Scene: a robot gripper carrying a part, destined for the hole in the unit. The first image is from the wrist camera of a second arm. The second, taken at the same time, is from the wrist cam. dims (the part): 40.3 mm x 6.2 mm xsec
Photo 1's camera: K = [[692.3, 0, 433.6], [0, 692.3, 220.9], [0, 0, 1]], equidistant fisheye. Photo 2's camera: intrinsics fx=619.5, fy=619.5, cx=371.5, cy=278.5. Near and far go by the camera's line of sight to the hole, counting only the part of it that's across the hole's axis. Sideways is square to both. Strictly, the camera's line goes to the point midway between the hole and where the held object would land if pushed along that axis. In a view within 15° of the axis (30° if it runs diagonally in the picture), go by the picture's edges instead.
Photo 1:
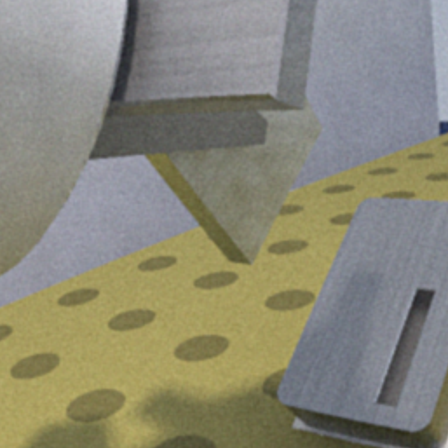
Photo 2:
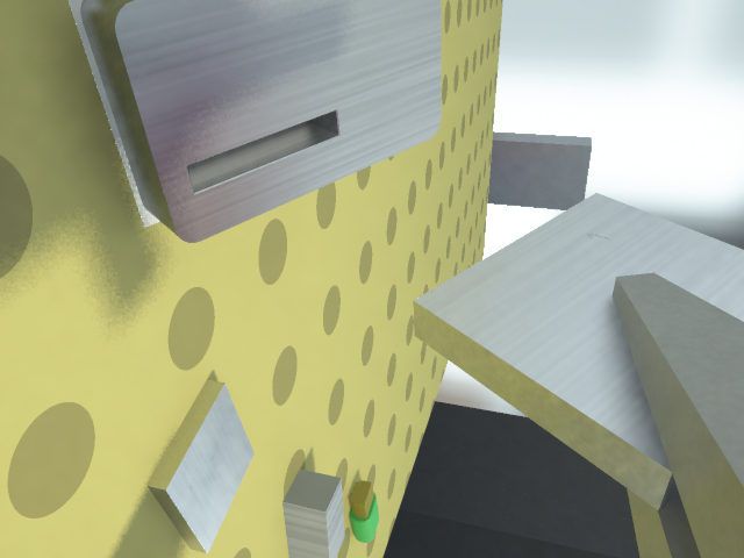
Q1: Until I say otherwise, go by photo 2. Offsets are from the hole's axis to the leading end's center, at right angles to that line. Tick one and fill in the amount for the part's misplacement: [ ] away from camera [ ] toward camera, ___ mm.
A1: Toward camera, 6.9 mm
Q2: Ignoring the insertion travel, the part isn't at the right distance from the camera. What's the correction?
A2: Move it farther from the camera.
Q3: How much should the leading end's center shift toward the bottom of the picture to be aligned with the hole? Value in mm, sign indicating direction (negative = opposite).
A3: +3.2
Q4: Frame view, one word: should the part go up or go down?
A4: down
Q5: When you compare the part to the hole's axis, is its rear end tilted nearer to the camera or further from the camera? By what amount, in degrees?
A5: 0.7 degrees nearer
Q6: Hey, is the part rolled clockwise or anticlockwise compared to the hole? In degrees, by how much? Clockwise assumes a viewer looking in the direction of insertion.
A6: 0.3 degrees clockwise
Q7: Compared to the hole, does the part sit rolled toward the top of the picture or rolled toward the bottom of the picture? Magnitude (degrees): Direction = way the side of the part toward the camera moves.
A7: 0.3 degrees up
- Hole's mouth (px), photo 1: (406, 344)
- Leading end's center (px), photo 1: (278, 191)
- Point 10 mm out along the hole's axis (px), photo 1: (396, 328)
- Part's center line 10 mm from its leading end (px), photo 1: (259, 162)
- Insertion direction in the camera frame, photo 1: [0.26, 0.62, 0.74]
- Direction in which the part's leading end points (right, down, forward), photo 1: [0.27, 0.61, 0.74]
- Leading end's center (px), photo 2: (512, 257)
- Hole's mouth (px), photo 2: (269, 149)
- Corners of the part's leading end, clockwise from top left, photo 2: (412, 299), (595, 192), (590, 224), (413, 335)
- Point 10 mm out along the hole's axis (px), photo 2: (293, 162)
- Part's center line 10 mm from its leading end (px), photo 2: (568, 286)
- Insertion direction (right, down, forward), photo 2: [-0.65, -0.42, 0.64]
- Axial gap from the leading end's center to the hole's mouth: 74.1 mm
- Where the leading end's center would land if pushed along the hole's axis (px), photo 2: (253, 125)
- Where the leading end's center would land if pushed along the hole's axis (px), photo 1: (382, 350)
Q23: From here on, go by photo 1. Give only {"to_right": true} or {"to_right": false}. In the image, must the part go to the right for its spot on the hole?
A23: {"to_right": true}
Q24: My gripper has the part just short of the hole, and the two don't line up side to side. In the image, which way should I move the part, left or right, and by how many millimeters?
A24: Right, 7.0 mm
